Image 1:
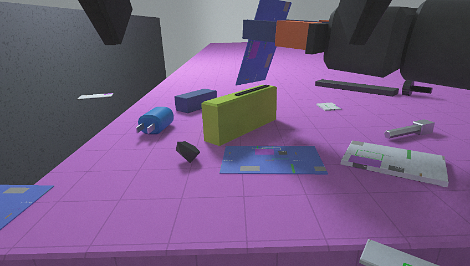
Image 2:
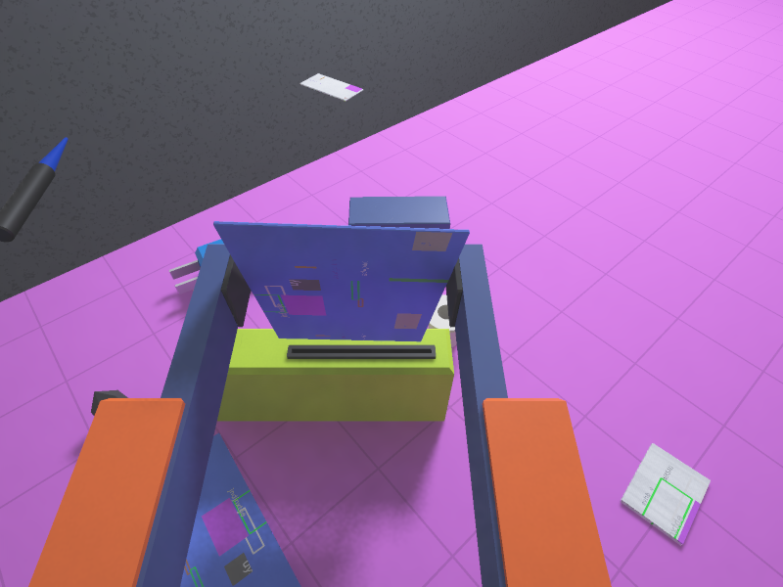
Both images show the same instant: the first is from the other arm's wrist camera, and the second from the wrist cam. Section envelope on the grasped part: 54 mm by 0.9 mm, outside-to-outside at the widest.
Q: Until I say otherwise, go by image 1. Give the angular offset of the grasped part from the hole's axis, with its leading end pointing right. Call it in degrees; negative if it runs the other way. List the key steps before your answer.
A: Leading end at (251, 82)
50 mm back along its center line: (265, 37)
If it were straight, that would be at (250, 34)
The difference has a component of 14.6 px right
At about 0.98 px/mm, that's 14.6 / 0.98 = 14.9 mm
Its back end leans asin(14.9 / 50) = 17° that way, so its leading end points left
Final answer: -17
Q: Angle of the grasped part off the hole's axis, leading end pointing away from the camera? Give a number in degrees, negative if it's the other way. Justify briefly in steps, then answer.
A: If it were straight, the grasped part would be seen about 79° from end-on
It's seen about 70° from end-on
Its back end leans 79 - 70 = 9° toward the camera, so its leading end points away from the camera
Final answer: 9
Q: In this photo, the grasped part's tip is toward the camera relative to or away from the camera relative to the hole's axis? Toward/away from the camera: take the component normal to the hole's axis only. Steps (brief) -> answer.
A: Image 1: leading end at (251, 82), hole at (253, 89)
Image 2: leading end at (350, 339), hole at (361, 350)
Let g be the gap along the axis, d the offset away from image 1's camera, and s the offset to the right in image 1
s ≈ -2.2 mm
In image 1 it looks 7.2 mm out along the axis: 0.98 g + 0.21 d = 7.2
In image 2 it looks -3.9 mm across the axis (right is positive): 0.85 d + 0.53 s = -3.9
Solving: g = 8.0 mm, d = -3.2 mm
Final answer: toward
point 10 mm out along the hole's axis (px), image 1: (253, 80)
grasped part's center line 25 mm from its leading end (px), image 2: (349, 318)
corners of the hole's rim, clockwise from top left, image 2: (292, 348), (430, 348), (430, 352), (292, 352)
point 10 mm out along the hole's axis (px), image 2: (360, 335)
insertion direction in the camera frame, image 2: [0.00, 0.66, 0.75]
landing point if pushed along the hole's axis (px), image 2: (351, 351)
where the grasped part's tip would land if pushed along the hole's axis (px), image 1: (251, 89)
